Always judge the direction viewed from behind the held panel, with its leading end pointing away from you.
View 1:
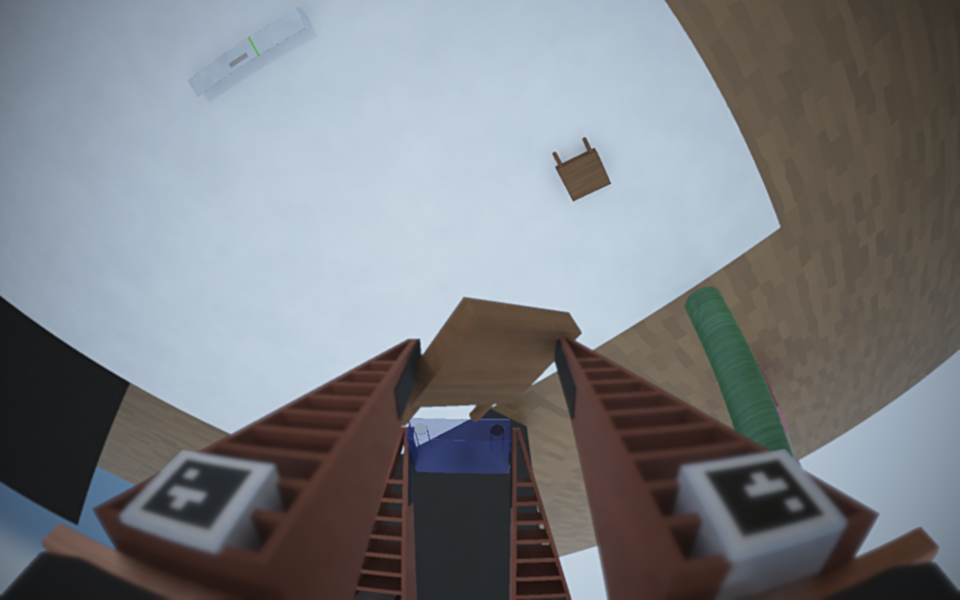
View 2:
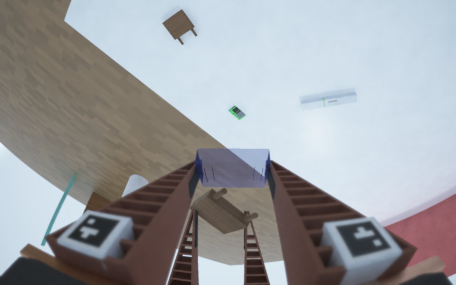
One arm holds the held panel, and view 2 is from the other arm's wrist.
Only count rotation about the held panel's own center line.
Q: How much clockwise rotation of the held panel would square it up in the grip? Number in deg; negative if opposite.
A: 27
